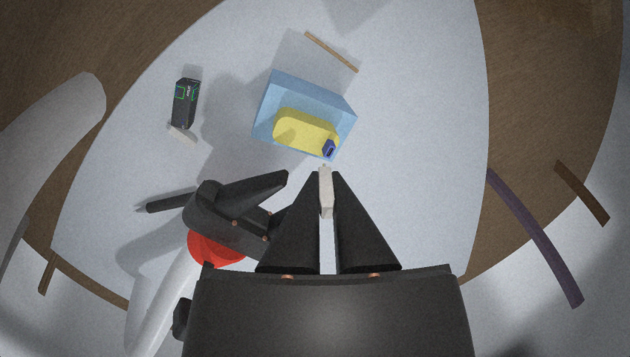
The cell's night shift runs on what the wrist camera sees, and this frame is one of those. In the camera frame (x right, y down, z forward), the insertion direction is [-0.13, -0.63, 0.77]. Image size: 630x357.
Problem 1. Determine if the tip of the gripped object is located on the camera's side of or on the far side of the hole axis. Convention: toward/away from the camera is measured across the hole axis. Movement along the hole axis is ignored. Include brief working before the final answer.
Tip at (324, 168), hole at (329, 152)
Gap along the axis ≈ 23.7 mm
Pushed straight in, it lands at (319, 149)
Its miss has a component of 5.5 px towards the camera
Scale that way ≈ 1.08 px/mm
Offset = 5.5 / 1.08 = 5.1 mm
=> camera's side
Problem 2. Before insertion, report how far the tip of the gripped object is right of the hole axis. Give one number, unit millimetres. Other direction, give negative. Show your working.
Tip at (324, 168), hole at (329, 152)
Gap along the axis ≈ 23.7 mm
Pushed straight in, it lands at (319, 149)
Its miss has a component of 9.7 px left
Scale that way ≈ 1.3 px/mm
Offset = 9.7 / 1.3 = 7.5 mm
=> -7.5
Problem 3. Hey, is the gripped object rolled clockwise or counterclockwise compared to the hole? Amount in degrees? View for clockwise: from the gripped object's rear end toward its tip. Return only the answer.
counterclockwise, 25°
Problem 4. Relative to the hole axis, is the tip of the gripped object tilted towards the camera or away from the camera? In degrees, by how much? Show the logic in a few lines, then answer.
Tip at (324, 168)
30 mm back along its center line: (325, 195)
If it were straight, that would be at (332, 199)
The difference has a component of 4.8 px towards the camera
At about 1.22 px/mm, that's 4.8 / 1.22 = 3.9 mm
Its rear end leans asin(3.9 / 30) = 7° that way, so its tip points away from the camera
=> away, 7°
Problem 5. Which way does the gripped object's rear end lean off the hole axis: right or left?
left
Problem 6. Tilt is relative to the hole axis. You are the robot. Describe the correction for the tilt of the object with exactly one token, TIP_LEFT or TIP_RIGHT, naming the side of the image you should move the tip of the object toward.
TIP_LEFT
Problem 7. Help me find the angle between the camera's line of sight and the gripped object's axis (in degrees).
31°
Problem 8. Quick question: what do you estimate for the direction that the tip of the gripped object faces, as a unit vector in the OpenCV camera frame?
[0.00, -0.56, 0.83]
